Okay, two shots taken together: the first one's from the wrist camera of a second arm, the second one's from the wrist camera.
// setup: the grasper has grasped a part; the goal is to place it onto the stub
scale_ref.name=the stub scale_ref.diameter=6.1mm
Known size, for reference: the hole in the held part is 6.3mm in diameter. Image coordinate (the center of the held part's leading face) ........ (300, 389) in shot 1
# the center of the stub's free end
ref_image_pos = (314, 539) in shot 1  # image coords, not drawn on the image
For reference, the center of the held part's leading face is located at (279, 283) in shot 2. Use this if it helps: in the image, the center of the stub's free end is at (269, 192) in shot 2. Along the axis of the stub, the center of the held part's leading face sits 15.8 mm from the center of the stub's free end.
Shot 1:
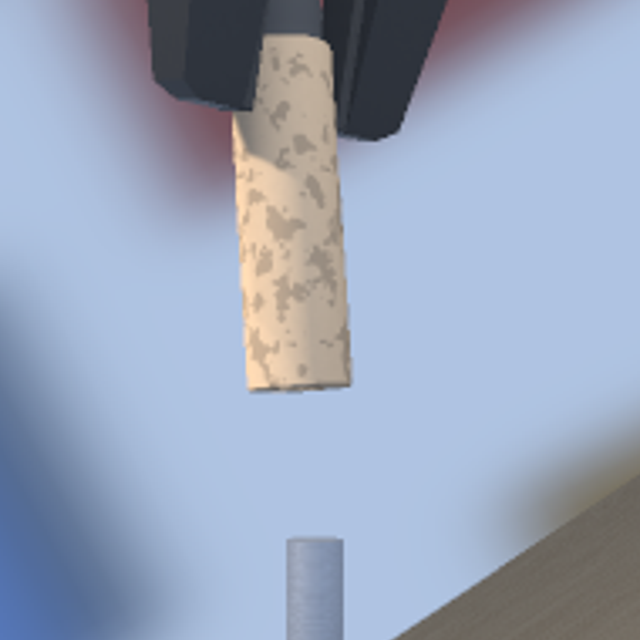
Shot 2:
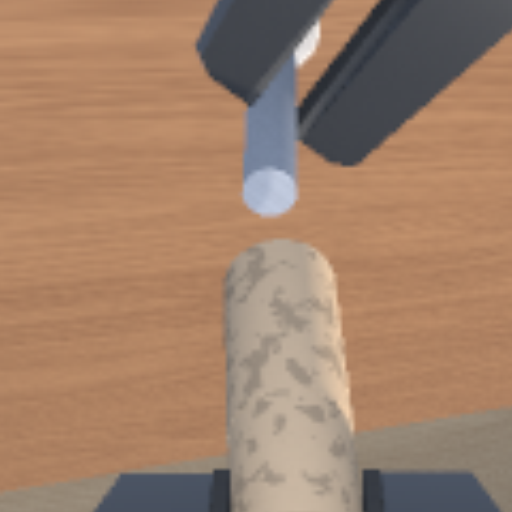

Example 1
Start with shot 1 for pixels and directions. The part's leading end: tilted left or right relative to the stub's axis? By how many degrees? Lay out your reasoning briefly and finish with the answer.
Leading end at (300, 389)
30 mm back along its center line: (283, 109)
If it were straight, that would be at (301, 108)
The difference has a component of 17.8 px left
At about 9.37 px/mm, that's 17.8 / 9.37 = 1.9 mm
Its rear end leans asin(1.9 / 30) = 4° that way, so its leading end points right
Answer: Right, 4 degrees
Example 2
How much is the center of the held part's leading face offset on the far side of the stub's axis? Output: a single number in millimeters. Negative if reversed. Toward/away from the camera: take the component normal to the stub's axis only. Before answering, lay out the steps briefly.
Shot 1: leading end at (300, 389), stub at (314, 539)
Shot 2: leading end at (279, 283), stub at (269, 192)
Let g be the gap along the axis, d the offset away from shot 1's camera, and s the offset to the right in shot 1
s ≈ -1.5 mm
In shot 1 it looks 15.8 mm out along the axis: 1.0 g + 0.09 d = 15.8
In shot 2 it looks 9.1 mm out along the axis: 0.52 g + 0.68 d - 0.52 s = 9.1
Solving: g = 15.8 mm, d = 0.2 mm
Answer: 0.2
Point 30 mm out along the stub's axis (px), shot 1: (315, 256)
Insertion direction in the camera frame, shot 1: [0.00, 1.00, -0.03]
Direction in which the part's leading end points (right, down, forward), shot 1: [0.06, 1.00, -0.03]
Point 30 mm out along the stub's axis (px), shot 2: (266, 363)
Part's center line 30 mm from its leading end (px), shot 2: (295, 504)
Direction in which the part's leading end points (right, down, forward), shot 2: [-0.06, -0.49, 0.87]
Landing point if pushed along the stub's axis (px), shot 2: (280, 200)
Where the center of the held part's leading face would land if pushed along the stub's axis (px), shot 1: (300, 539)
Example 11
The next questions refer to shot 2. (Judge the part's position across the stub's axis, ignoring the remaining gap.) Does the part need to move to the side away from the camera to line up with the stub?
No
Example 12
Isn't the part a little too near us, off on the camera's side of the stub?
No
